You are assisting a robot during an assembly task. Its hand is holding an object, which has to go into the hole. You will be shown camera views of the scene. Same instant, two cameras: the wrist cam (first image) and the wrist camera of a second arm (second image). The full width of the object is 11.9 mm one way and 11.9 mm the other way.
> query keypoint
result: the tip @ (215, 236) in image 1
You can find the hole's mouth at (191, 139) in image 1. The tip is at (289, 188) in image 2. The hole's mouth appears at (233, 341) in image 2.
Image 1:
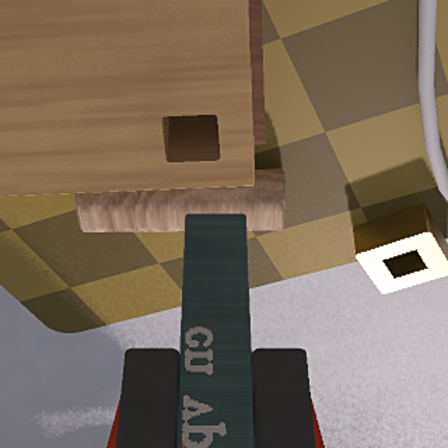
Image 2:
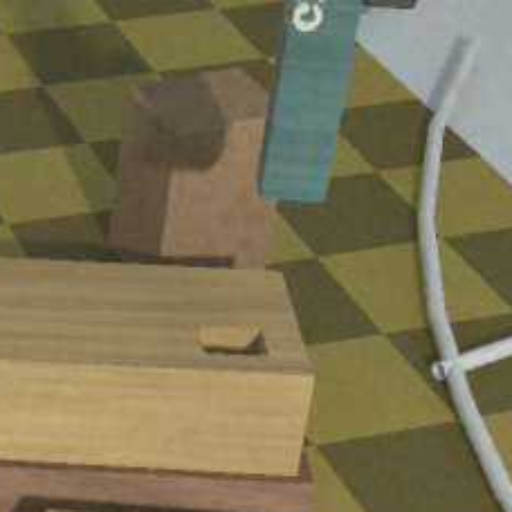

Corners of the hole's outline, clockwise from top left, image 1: (160, 116), (217, 114), (220, 160), (166, 162)
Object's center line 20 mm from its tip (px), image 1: (215, 309)
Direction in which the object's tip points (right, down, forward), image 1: [0.00, -0.69, 0.72]
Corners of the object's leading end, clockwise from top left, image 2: (255, 174), (320, 180), (325, 202), (258, 196)
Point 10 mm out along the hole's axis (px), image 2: (240, 293)
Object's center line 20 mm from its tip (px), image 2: (309, 79)
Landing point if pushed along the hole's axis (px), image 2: (264, 346)
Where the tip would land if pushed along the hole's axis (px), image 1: (217, 143)
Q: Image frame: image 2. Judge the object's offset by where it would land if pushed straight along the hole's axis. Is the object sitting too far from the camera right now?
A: No
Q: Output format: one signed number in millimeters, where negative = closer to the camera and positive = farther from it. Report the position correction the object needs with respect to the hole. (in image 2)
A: 1
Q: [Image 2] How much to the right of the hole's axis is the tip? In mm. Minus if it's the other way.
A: 6
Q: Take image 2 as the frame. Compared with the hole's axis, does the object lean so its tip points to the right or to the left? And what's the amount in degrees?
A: 0.9° left
